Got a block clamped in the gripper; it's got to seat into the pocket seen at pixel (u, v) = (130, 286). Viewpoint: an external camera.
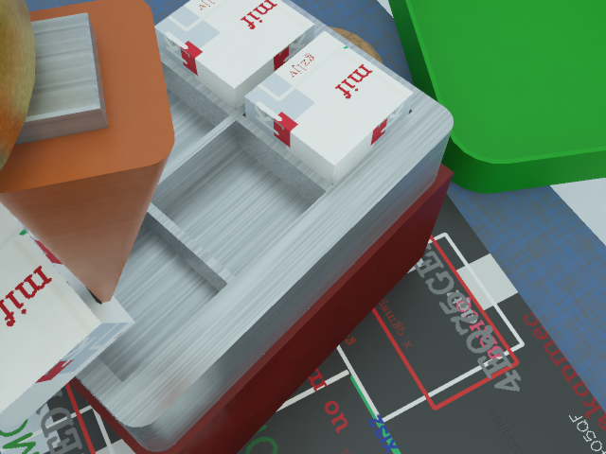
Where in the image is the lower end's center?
(34, 316)
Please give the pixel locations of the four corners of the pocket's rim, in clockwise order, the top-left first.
(31, 289), (136, 202), (228, 283), (122, 382)
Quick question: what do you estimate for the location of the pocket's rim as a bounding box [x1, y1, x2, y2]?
[31, 202, 228, 382]
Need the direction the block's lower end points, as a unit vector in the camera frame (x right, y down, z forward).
[0.09, 0.12, 0.99]
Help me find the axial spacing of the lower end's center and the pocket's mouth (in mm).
16.4 mm
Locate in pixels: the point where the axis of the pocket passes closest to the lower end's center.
(119, 264)
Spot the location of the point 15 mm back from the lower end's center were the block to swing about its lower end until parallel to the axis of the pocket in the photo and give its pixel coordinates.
(16, 295)
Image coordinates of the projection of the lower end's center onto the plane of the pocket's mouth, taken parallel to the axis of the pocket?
(51, 335)
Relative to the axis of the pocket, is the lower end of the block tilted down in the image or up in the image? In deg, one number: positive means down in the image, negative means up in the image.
-21.1
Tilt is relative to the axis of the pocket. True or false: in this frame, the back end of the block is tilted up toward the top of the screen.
False
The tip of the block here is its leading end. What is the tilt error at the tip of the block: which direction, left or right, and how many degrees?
Right, 5.7°
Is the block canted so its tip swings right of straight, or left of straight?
Right
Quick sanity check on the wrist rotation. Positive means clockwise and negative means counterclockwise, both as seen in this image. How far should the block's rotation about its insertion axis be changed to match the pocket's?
-6.4°
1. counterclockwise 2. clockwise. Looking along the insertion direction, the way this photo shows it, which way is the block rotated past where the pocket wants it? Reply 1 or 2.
2
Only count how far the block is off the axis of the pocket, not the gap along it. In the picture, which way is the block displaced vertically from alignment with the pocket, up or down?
Down
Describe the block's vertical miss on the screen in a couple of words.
Too far down
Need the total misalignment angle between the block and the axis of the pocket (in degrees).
22.0°
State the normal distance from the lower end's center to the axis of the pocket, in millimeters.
27.4 mm
